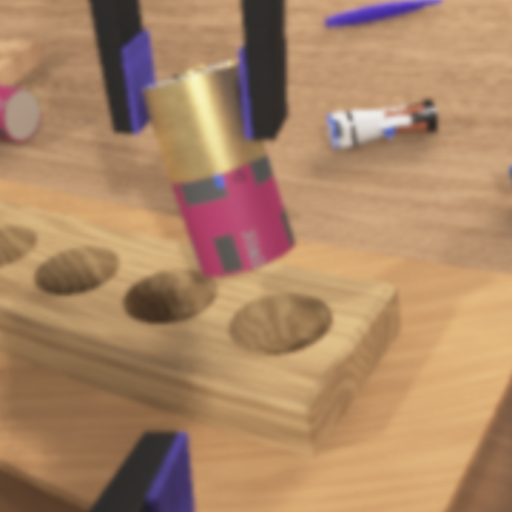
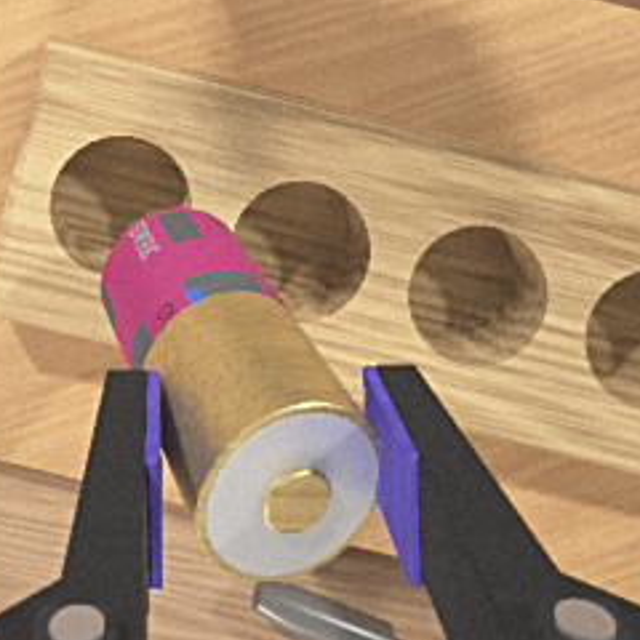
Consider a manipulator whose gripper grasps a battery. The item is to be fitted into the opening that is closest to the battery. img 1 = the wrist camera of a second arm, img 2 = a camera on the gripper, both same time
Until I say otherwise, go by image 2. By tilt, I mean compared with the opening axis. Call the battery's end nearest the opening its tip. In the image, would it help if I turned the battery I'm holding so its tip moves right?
Yes

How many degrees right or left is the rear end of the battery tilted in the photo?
12.7° right.

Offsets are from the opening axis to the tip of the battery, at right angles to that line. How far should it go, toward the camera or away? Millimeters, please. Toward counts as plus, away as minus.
+9 mm

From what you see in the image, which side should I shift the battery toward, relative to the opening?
The left

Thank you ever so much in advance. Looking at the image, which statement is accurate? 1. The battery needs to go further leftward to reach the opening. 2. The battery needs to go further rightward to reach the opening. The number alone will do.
1

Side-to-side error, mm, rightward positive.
8 mm

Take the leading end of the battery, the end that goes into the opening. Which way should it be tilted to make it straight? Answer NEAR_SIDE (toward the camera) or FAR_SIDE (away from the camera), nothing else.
FAR_SIDE
